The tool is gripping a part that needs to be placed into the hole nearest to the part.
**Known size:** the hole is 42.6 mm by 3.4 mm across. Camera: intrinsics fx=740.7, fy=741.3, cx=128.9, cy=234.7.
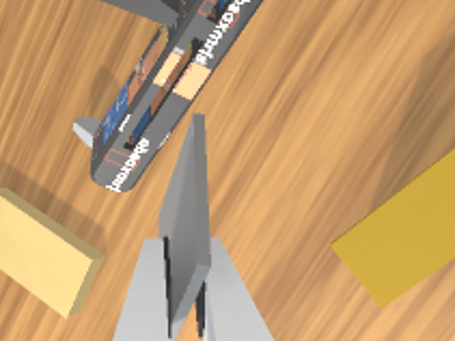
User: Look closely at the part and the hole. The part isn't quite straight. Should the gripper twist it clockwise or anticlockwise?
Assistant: clockwise
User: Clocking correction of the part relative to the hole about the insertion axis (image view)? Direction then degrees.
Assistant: CW 17.4 deg
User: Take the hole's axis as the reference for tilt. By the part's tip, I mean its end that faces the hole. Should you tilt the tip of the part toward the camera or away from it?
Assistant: away
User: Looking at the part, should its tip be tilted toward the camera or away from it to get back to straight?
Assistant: away
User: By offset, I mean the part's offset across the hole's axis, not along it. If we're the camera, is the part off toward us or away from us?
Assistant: away from us
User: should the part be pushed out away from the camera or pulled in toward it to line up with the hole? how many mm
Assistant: pulled in toward the camera, 6.0 mm
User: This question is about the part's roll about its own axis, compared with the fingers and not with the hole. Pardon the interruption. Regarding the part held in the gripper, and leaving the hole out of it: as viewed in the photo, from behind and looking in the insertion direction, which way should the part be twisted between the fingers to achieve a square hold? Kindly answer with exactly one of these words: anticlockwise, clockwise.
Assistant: anticlockwise
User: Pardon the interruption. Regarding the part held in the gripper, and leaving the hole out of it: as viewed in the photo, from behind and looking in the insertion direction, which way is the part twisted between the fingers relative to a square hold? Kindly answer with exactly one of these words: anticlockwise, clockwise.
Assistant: clockwise
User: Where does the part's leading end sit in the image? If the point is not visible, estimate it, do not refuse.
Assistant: x=179, y=168
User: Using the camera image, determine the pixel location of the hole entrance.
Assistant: x=161, y=97
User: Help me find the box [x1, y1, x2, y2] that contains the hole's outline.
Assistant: [122, 36, 204, 151]
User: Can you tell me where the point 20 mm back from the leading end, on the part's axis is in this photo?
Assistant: x=180, y=227
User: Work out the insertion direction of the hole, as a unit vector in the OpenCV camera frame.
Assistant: [0.02, -0.69, 0.73]
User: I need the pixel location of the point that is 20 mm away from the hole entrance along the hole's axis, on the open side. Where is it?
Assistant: x=162, y=138
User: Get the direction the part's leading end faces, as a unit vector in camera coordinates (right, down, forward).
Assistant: [0.03, -0.80, 0.60]
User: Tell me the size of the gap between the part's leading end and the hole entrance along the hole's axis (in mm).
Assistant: 25.9
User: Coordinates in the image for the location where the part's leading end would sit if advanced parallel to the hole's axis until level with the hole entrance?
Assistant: x=177, y=114
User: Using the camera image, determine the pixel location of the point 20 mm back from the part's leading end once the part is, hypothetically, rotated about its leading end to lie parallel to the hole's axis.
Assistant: x=181, y=217
